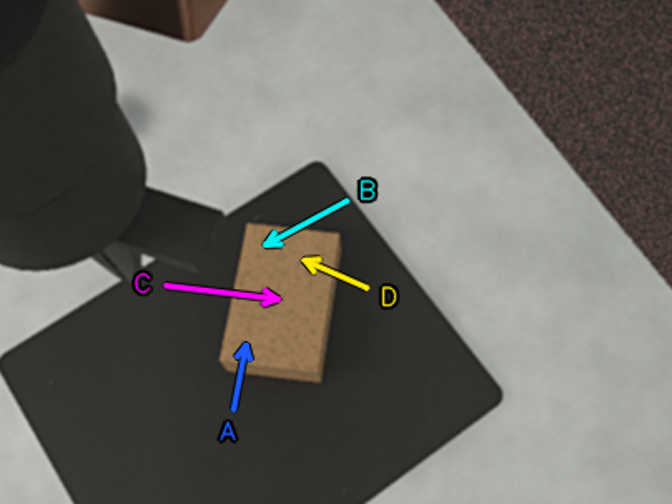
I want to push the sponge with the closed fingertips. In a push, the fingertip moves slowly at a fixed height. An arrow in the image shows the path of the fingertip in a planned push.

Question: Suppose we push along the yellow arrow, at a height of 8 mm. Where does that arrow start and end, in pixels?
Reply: From [366, 287] to [304, 260]

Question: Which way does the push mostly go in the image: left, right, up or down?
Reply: left

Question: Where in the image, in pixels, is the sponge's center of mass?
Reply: [283, 302]

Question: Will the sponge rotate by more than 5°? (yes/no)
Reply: yes
